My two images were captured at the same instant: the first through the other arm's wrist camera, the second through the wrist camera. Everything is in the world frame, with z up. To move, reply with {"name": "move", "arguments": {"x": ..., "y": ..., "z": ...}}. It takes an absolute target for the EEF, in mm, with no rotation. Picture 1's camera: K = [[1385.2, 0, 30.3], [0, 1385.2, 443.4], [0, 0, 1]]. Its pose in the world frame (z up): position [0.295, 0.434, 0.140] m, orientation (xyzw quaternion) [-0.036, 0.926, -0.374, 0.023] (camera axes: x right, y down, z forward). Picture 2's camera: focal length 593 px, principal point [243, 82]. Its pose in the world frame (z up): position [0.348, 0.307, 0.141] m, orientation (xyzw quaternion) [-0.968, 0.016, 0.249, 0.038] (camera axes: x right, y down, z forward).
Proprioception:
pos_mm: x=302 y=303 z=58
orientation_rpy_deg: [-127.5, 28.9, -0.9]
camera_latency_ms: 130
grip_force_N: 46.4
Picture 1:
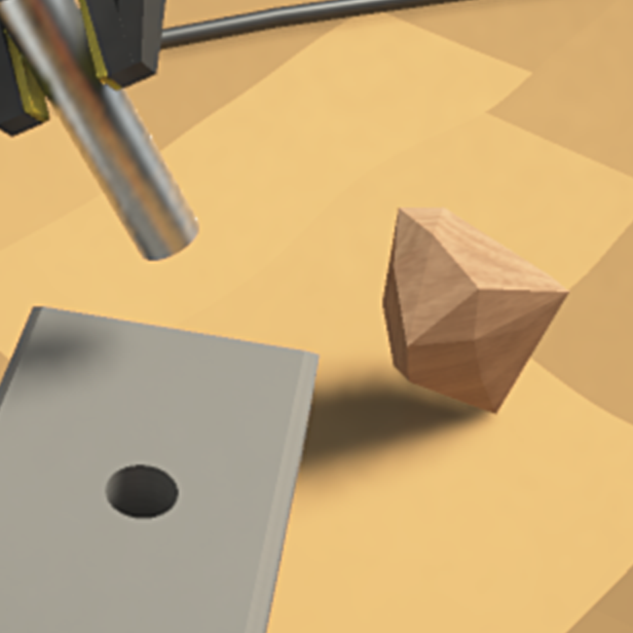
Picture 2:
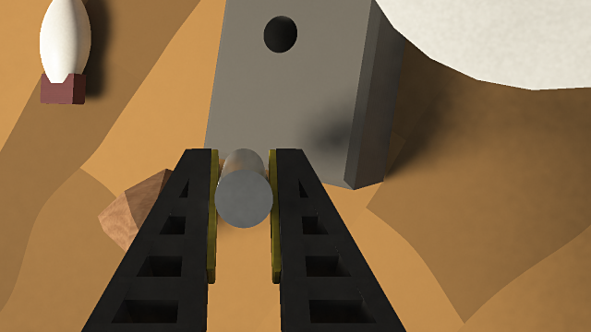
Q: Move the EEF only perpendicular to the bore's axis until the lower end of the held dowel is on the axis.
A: {"name": "move", "arguments": {"x": 304, "y": 332, "z": 58}}
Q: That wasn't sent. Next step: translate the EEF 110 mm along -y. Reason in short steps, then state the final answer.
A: Now at x=302 y=303 z=58
Move by x=0 y=-110 z=0
x: 302 + 0 = 302
y: 303 - 110 = 193
z: 58 + 0 = 58
Final answer: {"name": "move", "arguments": {"x": 302, "y": 193, "z": 58}}
